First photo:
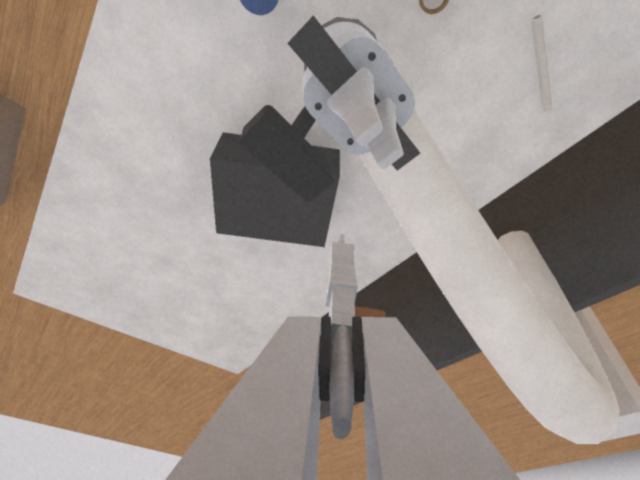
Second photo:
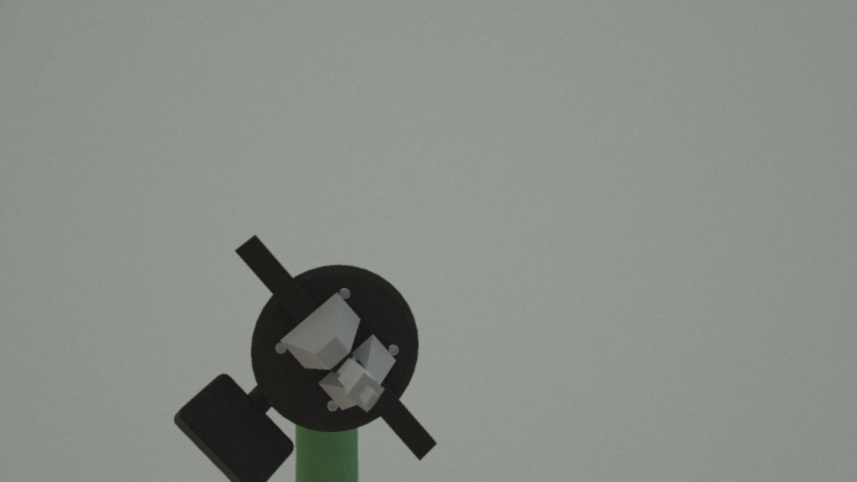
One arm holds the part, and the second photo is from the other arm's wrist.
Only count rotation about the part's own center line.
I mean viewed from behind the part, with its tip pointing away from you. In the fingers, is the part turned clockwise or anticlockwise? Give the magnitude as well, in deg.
10° clockwise
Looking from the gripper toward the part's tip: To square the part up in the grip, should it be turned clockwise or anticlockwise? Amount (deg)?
10° anticlockwise
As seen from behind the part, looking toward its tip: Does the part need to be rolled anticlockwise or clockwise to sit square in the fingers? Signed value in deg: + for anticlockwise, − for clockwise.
10
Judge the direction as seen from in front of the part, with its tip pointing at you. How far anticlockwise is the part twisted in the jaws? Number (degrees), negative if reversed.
10
